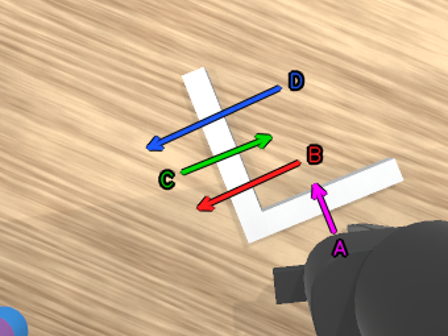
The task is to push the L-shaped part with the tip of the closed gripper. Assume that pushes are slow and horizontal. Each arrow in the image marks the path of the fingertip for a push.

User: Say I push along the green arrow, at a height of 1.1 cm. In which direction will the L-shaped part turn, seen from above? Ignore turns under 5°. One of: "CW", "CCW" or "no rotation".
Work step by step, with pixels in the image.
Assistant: The push goes from (183, 172) to (269, 137).
In the image, it goes mostly right.
The center of mass is at (273, 172).
The push's line passes above the center of mass.
Pushing right, above the center of mass, turns it clockwise.
Answer: CW
